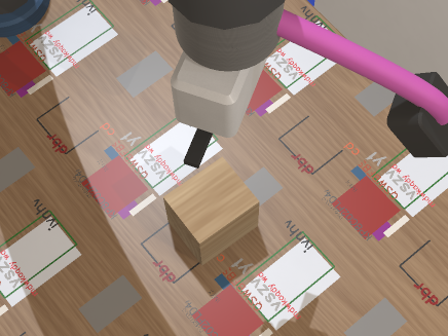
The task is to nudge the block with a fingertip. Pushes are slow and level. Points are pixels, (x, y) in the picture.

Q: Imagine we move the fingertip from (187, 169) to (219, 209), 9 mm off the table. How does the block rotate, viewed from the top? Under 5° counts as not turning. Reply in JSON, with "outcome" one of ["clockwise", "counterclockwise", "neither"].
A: {"outcome": "clockwise"}
